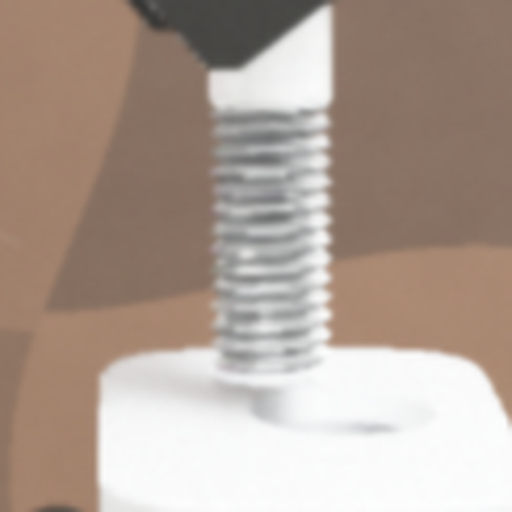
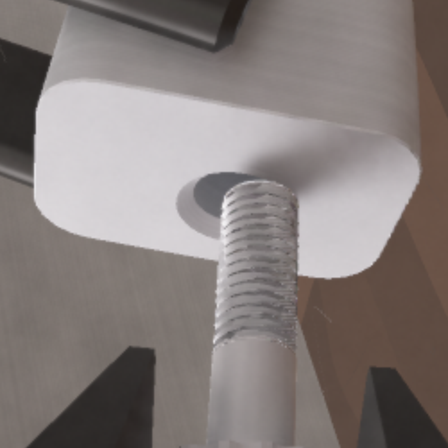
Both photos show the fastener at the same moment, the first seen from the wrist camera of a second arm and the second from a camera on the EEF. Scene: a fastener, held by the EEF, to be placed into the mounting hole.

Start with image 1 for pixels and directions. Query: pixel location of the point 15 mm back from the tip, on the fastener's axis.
(269, 147)
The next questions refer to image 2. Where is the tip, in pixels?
(260, 202)
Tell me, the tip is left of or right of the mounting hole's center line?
right
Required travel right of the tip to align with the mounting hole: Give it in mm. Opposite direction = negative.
-2.8
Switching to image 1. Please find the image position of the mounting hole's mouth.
(343, 411)
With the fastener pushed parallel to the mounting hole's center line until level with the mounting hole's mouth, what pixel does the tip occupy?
(269, 403)
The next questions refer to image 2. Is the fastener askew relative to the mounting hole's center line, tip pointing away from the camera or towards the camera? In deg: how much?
0.6° away
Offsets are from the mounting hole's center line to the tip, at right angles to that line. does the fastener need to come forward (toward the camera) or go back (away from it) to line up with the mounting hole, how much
back, 4.5 mm
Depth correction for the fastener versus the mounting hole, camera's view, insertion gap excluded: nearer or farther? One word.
farther
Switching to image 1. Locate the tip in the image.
(270, 372)
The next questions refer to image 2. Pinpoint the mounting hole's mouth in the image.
(233, 209)
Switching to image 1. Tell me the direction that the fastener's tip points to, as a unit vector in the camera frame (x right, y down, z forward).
[0.02, 0.96, 0.29]
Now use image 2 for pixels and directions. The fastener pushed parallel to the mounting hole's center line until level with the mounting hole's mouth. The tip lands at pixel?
(262, 186)
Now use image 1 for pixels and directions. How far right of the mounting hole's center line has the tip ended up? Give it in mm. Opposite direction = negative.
-4.9
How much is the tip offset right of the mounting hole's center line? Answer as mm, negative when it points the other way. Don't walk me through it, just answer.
-4.9
